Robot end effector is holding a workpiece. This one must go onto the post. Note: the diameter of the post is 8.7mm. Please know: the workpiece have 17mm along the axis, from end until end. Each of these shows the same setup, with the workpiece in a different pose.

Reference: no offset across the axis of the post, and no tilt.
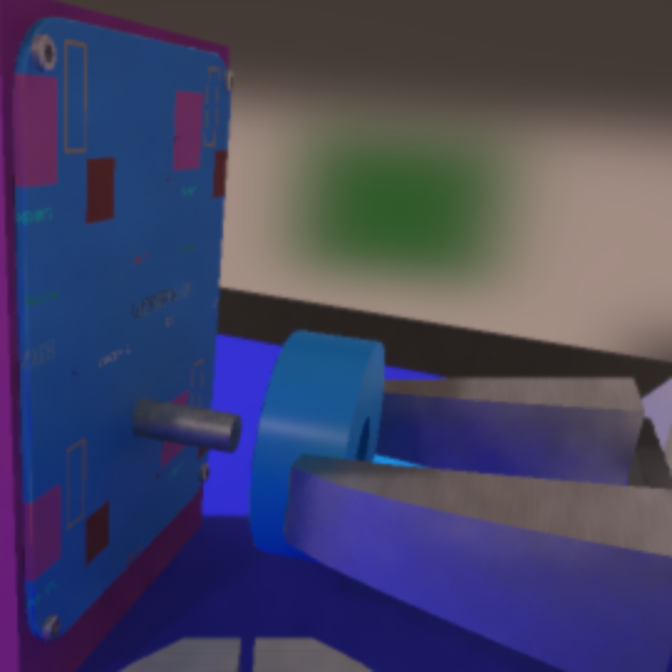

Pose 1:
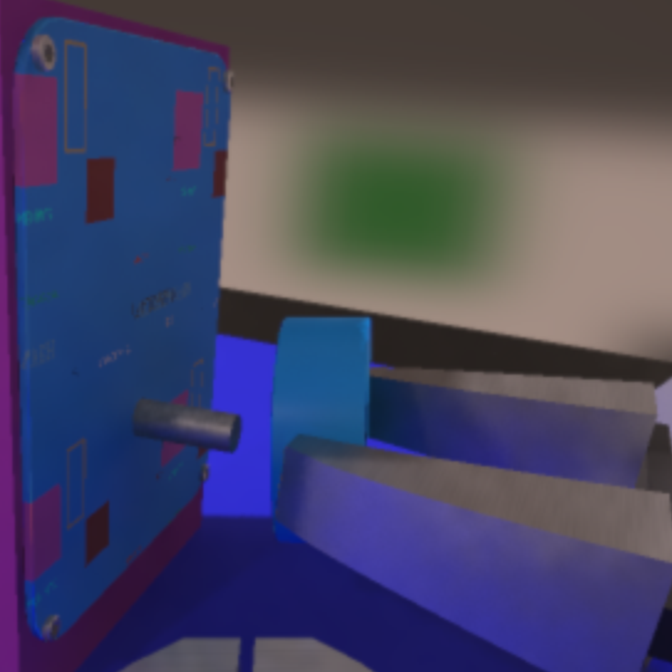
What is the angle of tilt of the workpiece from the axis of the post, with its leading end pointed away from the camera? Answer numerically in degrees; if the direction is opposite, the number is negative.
-6
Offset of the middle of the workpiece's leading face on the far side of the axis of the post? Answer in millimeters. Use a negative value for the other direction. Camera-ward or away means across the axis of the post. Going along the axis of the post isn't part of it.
-0.8
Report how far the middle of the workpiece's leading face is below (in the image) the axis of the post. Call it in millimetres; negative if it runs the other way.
-2.4
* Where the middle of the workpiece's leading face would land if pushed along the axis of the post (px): (236, 422)

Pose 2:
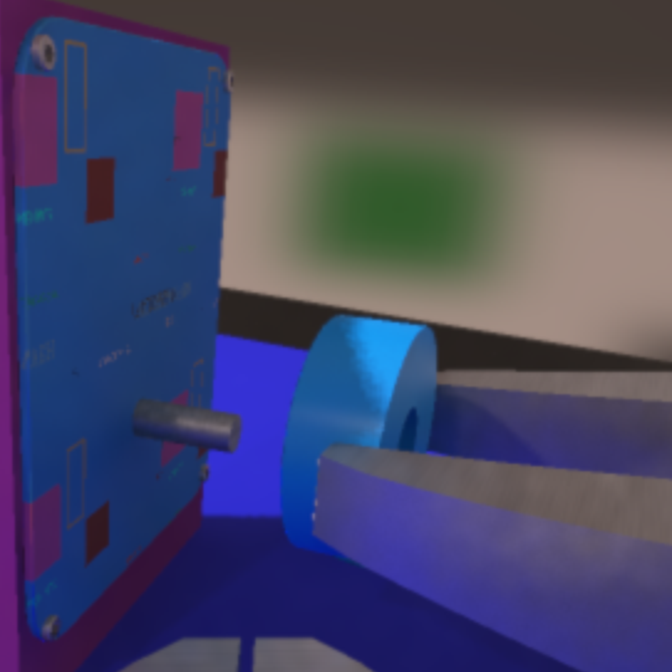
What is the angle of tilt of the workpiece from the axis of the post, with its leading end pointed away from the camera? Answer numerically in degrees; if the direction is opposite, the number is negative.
6
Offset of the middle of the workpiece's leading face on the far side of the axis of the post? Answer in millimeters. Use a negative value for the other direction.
-7.6
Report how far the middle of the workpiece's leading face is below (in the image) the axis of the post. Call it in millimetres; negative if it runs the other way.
-3.2
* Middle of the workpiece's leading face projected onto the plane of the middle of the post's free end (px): (228, 417)

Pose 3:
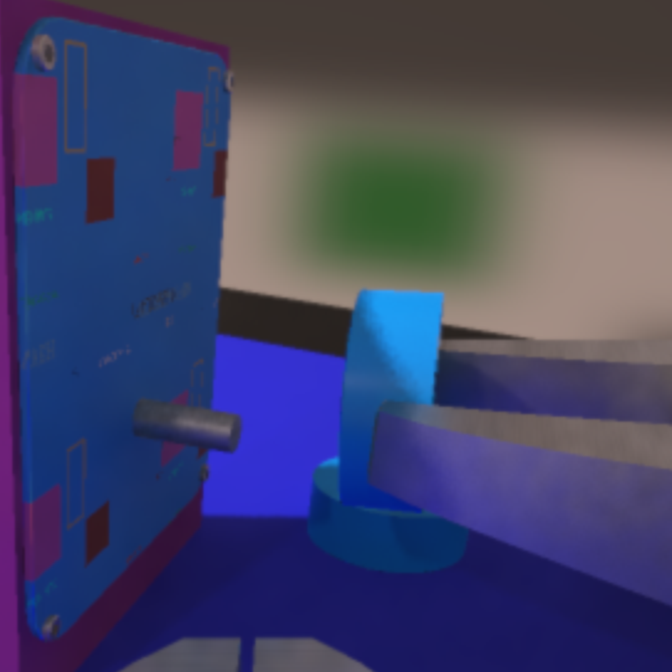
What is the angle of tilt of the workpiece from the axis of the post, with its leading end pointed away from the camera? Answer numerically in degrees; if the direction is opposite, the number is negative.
-3
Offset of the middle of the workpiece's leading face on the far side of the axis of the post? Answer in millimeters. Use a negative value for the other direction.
11.1
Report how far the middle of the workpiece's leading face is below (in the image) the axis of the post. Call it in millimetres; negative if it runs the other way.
-11.7
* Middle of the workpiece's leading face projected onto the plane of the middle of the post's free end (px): (256, 383)

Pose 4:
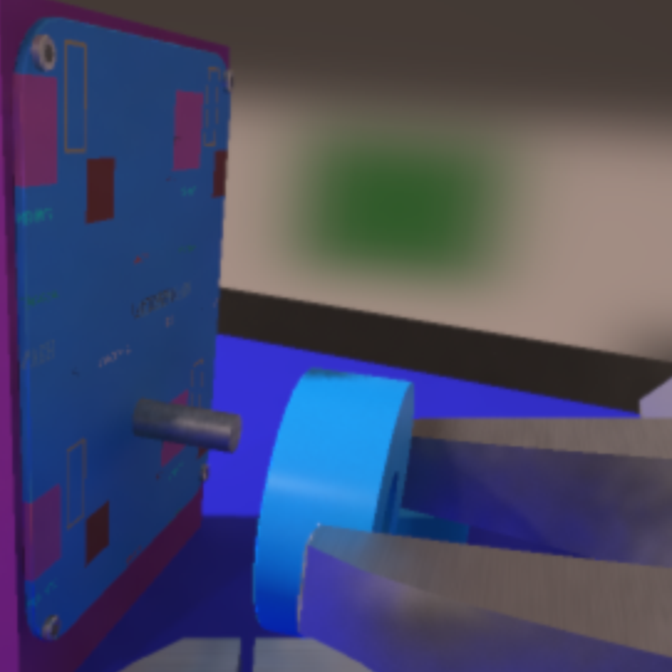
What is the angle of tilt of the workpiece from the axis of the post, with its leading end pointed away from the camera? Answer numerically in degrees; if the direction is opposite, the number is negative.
0
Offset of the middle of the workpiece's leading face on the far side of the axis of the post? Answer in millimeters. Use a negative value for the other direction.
-30.2
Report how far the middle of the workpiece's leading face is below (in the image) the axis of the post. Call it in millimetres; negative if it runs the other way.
10.7
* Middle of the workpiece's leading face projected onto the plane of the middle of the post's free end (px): (184, 478)

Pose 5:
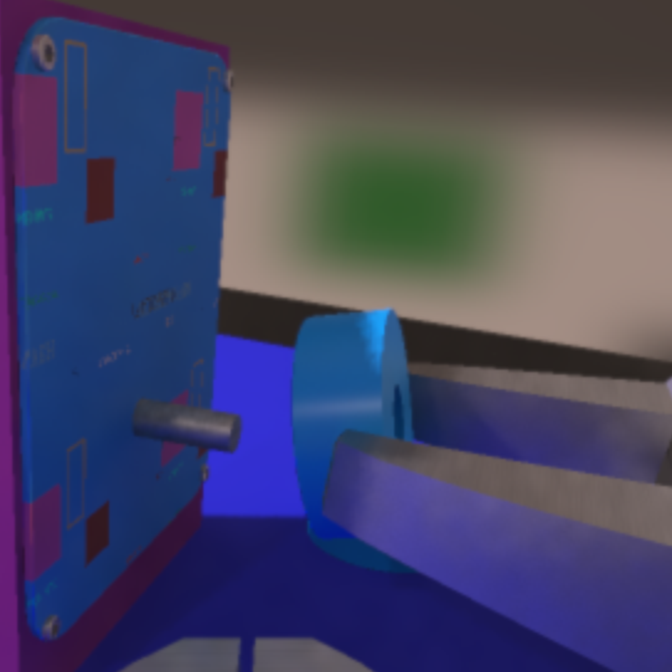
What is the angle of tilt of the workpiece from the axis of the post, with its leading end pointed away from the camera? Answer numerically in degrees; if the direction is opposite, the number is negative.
2
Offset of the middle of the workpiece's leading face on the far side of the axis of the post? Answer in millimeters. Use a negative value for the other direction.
3.3
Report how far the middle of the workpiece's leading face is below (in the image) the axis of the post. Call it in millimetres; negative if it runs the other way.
-4.1
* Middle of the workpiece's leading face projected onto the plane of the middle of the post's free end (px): (242, 416)

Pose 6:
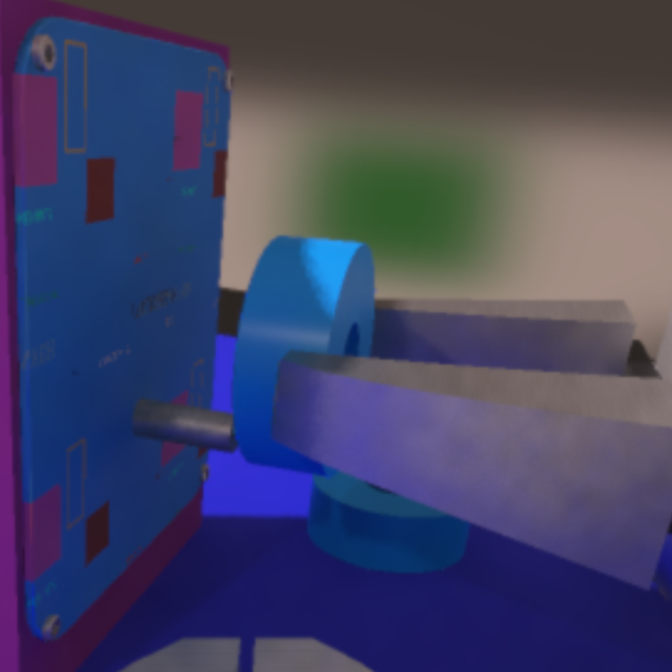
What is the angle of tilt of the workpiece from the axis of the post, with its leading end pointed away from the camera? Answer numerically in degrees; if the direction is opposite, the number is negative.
2
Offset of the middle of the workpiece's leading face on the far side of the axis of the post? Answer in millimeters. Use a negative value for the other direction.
-3.0
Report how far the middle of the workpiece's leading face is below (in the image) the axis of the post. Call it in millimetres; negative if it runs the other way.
-18.3
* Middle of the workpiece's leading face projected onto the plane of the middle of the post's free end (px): (245, 348)

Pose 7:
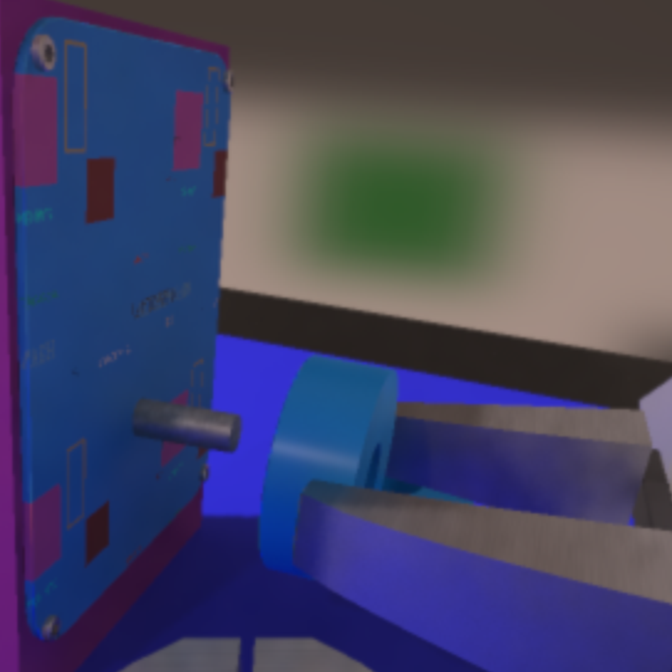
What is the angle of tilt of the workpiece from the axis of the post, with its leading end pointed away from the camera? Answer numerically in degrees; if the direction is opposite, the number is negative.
1
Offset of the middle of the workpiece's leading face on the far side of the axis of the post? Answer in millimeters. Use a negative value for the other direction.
4.5
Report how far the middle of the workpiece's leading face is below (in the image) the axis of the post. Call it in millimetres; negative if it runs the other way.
4.0
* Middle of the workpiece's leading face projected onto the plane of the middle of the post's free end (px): (237, 452)
